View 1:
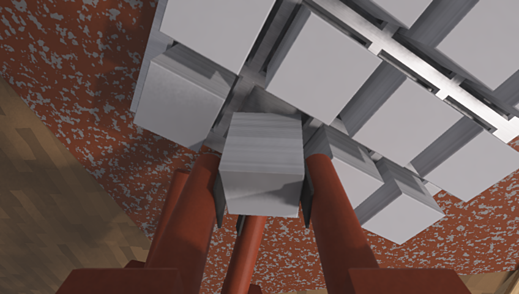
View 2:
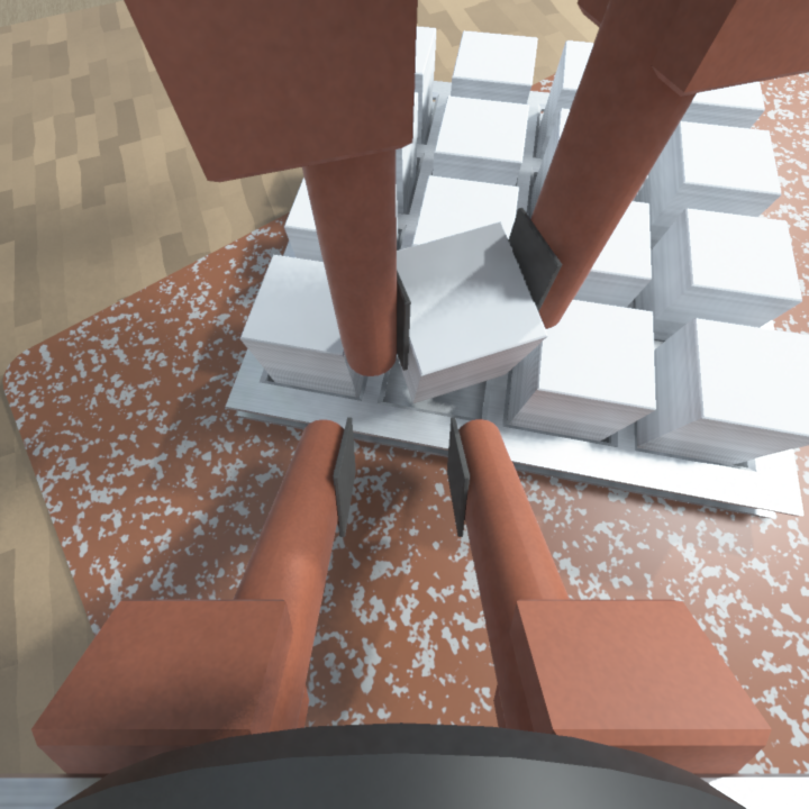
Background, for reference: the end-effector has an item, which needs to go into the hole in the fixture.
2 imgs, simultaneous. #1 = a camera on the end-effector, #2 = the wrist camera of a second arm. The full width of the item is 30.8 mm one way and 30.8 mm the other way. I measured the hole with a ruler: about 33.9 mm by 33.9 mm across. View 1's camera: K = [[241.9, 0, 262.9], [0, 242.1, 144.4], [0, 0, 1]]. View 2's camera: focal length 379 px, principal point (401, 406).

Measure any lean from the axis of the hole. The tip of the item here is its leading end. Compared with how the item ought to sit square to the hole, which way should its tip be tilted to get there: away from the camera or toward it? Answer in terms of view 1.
Away from the camera

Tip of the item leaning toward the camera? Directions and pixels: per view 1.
Yes

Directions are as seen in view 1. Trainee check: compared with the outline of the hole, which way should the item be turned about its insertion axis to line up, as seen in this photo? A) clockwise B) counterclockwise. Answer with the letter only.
A

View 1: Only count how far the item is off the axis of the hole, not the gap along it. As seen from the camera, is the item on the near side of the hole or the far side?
near

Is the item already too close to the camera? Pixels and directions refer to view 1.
Yes
